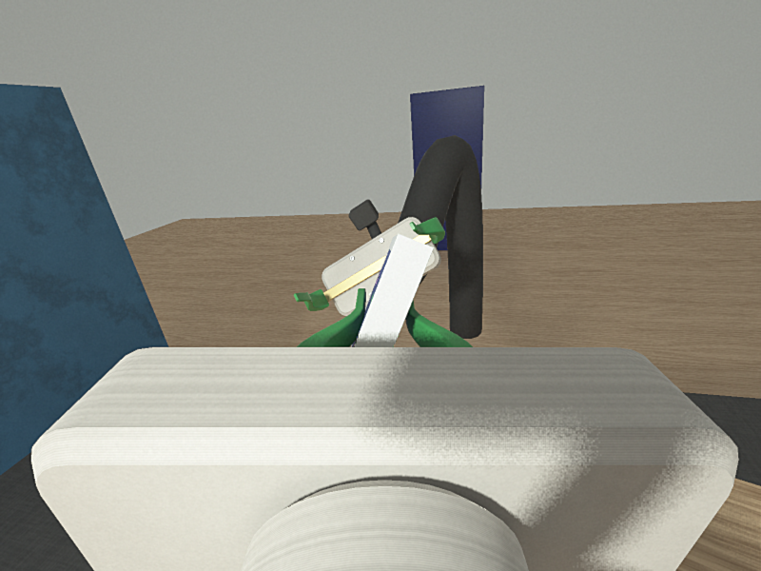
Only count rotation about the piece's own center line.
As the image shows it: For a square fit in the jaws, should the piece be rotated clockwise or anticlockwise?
Anticlockwise
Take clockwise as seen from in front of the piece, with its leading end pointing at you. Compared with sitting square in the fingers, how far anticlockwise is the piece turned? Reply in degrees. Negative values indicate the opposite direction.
+21.3
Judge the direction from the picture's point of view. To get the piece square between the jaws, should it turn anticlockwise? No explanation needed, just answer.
Yes
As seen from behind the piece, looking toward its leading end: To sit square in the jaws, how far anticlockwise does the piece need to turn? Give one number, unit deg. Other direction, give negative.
+21.3
